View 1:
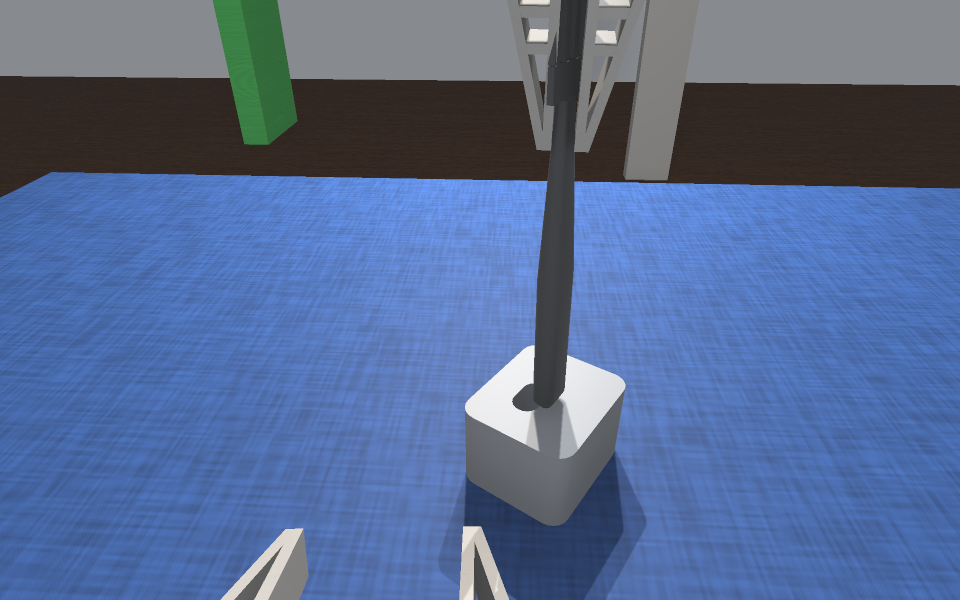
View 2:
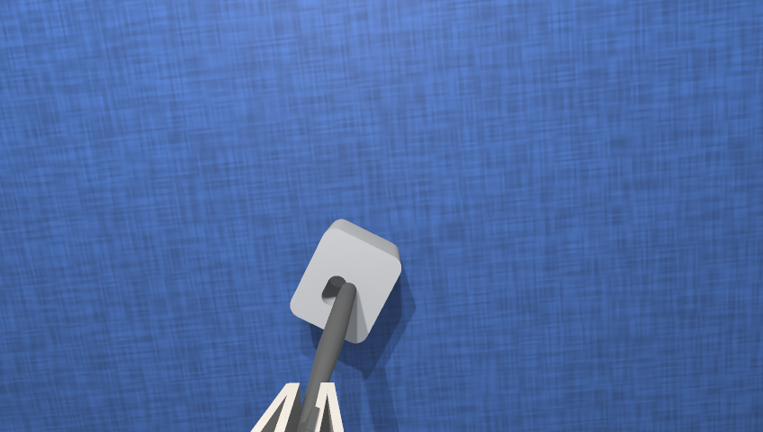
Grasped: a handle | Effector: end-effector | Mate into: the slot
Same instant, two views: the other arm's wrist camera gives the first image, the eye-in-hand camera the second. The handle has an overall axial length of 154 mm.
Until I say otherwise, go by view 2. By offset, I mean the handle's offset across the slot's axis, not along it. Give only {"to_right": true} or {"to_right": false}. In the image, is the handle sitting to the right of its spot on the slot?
{"to_right": true}
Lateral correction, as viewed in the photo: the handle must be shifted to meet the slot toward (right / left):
Left
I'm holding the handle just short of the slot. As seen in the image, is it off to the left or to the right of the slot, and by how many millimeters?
To the right, 7 mm
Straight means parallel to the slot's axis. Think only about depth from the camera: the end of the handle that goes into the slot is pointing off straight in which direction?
Toward the camera
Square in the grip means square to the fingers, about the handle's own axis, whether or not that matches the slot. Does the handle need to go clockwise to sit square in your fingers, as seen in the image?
No
